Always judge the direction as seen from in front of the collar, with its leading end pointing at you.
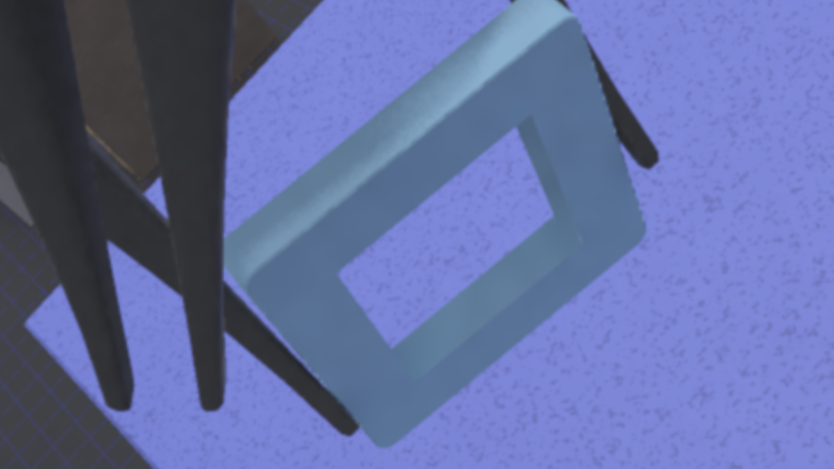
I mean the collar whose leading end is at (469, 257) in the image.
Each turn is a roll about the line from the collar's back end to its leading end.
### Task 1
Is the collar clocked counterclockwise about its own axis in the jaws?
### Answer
No
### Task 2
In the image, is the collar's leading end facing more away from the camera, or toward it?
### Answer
Toward
